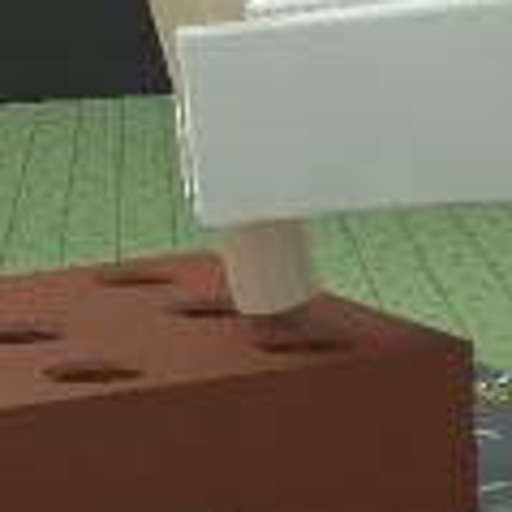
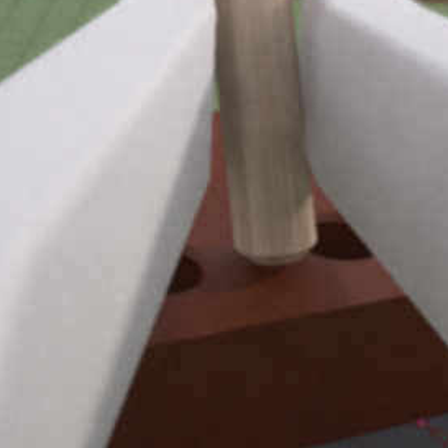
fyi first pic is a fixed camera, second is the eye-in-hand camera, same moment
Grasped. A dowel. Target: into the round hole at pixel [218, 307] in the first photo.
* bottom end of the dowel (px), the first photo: [283, 309]
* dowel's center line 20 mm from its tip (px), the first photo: [240, 156]
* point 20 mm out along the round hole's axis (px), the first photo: [210, 147]
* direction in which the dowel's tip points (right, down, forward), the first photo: [0.27, 0.90, 0.35]
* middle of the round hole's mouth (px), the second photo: [338, 235]
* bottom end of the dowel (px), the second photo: [277, 255]
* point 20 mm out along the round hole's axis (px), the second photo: [350, 102]
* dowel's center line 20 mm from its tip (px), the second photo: [261, 106]
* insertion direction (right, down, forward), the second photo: [-0.02, 0.94, 0.33]
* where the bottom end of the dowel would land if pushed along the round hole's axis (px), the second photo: [276, 262]
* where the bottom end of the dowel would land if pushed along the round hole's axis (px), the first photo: [283, 318]

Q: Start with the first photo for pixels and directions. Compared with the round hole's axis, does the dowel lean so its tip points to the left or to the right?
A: right

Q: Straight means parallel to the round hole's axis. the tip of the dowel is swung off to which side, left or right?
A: right

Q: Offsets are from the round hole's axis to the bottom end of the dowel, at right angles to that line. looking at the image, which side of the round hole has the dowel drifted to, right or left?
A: right

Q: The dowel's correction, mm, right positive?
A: -8 mm

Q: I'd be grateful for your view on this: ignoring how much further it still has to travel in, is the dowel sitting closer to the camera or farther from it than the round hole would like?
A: closer

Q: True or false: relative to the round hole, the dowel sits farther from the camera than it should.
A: False

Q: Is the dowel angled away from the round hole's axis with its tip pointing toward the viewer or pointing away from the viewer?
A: away

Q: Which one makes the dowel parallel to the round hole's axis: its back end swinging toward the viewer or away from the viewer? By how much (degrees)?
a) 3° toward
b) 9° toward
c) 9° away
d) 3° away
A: c

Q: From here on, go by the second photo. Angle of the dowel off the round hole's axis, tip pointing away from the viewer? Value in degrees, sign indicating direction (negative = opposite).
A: -12

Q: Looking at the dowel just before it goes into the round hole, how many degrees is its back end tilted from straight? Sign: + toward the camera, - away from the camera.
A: -12°
